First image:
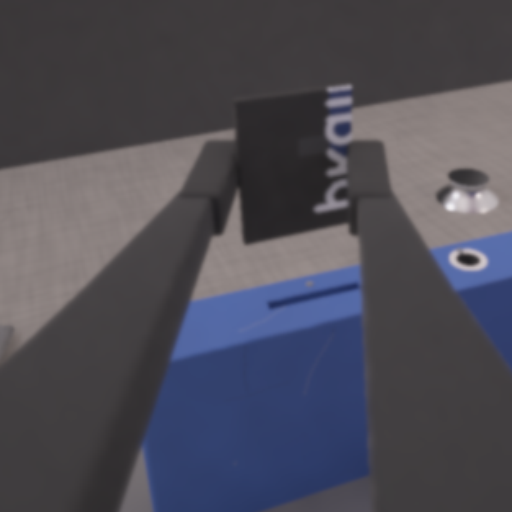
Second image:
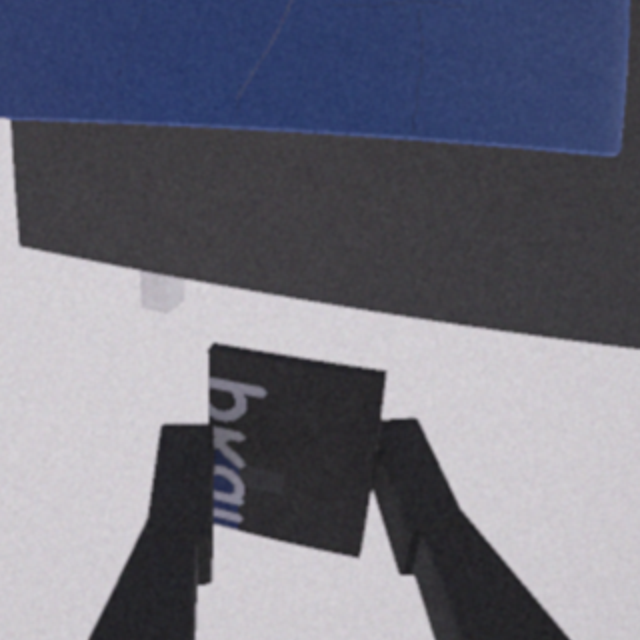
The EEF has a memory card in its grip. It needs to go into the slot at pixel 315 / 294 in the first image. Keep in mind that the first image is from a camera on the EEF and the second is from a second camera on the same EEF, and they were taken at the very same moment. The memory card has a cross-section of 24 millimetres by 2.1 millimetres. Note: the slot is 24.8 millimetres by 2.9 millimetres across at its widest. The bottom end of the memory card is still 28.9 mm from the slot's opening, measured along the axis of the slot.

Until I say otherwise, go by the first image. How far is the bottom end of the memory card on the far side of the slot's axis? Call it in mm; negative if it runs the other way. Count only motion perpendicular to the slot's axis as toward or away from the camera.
-16
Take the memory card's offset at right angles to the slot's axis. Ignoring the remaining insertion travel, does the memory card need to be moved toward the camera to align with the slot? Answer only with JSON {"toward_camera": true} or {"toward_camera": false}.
{"toward_camera": false}
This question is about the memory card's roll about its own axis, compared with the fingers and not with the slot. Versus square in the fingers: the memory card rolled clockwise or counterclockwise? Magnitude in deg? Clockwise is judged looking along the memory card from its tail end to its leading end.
counterclockwise, 22 degrees
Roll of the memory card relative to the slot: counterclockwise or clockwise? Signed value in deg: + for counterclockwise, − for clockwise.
2
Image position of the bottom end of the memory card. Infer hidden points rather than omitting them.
(297, 232)
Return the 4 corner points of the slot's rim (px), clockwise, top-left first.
(267, 301), (357, 281), (361, 287), (270, 308)
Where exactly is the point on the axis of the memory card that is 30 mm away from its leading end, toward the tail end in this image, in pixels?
(293, 101)
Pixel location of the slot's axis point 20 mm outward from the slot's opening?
(314, 227)
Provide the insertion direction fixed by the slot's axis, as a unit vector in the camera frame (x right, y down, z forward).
[0.00, 0.92, 0.39]
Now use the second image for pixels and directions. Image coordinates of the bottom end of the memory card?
(295, 359)
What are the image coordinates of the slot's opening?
(270, 119)
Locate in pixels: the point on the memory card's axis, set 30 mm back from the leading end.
(285, 529)
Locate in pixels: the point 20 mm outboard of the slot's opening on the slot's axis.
(267, 254)
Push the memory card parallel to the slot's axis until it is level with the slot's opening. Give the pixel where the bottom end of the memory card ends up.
(303, 137)
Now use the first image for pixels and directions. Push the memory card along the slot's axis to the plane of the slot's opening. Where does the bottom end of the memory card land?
(301, 338)
